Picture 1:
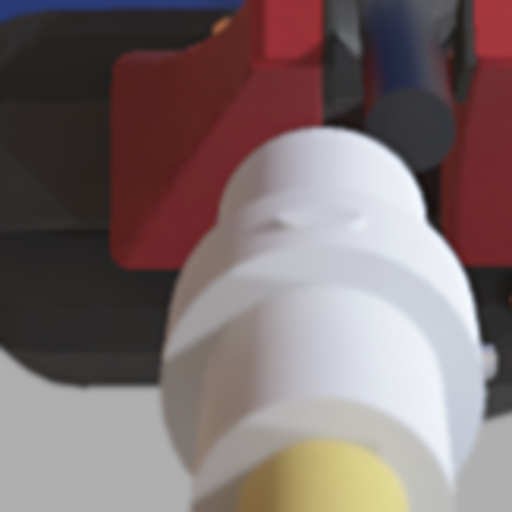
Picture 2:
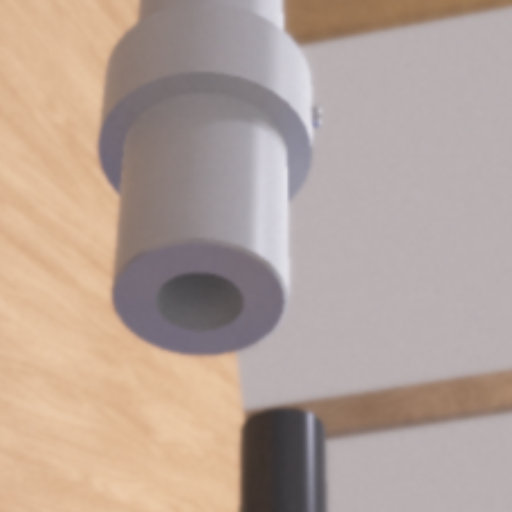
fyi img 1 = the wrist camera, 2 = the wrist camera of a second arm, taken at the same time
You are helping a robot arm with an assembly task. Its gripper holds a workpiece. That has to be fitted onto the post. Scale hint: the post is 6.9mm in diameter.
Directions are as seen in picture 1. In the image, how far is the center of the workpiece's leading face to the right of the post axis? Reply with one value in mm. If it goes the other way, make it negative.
-7.1
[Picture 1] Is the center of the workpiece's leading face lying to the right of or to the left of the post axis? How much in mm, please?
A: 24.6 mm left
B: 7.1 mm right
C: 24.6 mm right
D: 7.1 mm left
D
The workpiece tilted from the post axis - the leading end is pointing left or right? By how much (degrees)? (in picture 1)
0°
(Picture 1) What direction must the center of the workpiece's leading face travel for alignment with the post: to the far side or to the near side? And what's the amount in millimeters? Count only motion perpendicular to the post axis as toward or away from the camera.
Near side, 2.6 mm
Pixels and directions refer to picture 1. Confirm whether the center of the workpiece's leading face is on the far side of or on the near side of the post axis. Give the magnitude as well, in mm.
Far side, 2.6 mm
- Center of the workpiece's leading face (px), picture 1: x=321, y=224
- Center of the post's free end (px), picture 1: x=410, y=130
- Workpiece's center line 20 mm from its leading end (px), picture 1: x=321, y=342
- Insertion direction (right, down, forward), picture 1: [0.01, -0.34, 0.94]
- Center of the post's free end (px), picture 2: x=282, y=433
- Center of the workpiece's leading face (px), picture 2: x=199, y=302
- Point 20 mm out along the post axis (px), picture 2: x=282, y=250
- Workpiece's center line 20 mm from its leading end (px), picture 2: x=205, y=139
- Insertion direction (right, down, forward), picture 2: [0.01, 0.77, -0.63]
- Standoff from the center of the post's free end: 11.4 mm
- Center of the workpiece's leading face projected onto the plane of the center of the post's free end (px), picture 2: x=195, y=411
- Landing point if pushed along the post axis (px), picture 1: x=320, y=167
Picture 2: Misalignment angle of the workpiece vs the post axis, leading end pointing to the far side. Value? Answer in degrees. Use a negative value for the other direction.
-1
